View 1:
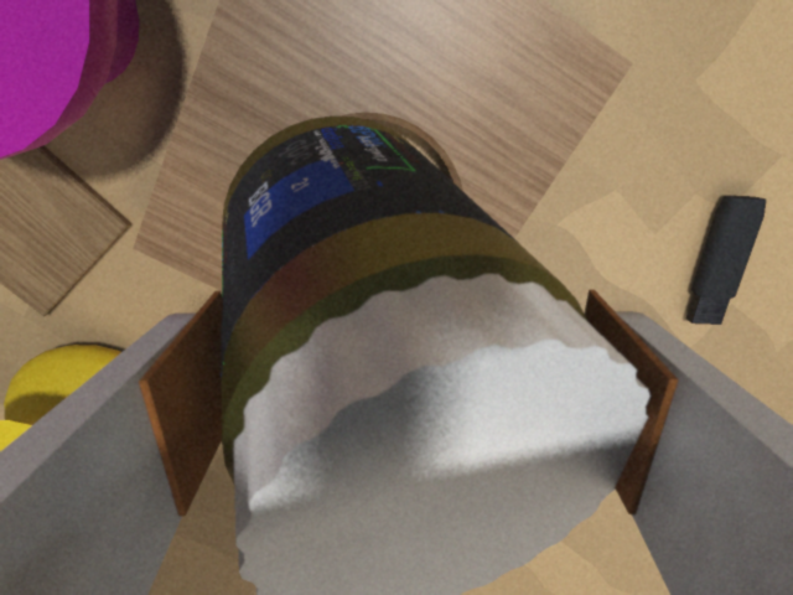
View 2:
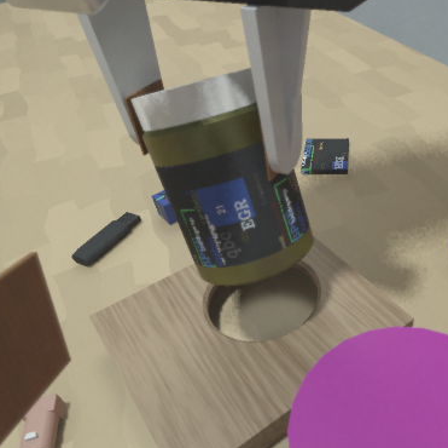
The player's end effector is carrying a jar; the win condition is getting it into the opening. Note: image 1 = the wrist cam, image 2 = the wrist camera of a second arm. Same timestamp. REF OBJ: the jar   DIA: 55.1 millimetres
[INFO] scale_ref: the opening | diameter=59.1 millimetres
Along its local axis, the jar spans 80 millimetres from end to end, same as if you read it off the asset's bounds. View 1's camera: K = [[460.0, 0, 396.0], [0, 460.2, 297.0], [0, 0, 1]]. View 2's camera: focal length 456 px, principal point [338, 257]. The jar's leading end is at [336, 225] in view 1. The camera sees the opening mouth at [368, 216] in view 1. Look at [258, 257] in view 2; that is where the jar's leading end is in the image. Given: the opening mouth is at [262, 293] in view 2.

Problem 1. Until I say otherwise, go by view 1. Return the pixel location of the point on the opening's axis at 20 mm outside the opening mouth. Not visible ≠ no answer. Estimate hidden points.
[365, 231]
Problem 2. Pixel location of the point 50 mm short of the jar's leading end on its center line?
[392, 351]
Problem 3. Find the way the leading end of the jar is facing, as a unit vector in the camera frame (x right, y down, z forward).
[-0.29, -0.55, 0.78]
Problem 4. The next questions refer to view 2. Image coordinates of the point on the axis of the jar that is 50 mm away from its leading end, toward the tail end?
[222, 154]
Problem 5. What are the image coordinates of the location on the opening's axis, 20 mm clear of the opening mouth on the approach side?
[256, 266]
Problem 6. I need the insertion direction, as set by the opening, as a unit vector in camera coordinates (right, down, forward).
[0.04, 0.72, 0.69]
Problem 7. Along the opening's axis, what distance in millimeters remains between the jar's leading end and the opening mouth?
32.9 mm
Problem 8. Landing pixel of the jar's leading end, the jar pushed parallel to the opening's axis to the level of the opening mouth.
[268, 303]
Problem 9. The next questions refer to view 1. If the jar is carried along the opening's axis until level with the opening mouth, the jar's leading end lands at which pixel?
[348, 200]
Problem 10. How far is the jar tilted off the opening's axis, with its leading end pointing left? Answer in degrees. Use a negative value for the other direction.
+17.2
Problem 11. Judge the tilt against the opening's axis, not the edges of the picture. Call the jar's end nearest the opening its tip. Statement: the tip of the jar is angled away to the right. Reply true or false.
false
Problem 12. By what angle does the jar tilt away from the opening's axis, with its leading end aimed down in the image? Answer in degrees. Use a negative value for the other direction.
-12.0
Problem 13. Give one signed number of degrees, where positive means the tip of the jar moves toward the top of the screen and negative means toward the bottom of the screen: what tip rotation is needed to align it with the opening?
-12.0
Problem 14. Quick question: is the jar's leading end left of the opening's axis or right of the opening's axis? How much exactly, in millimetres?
left, 6.4 mm
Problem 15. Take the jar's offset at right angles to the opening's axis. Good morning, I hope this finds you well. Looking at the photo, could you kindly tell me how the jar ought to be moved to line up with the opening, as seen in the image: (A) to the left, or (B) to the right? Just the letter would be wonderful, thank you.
B
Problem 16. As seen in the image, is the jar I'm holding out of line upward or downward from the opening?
upward
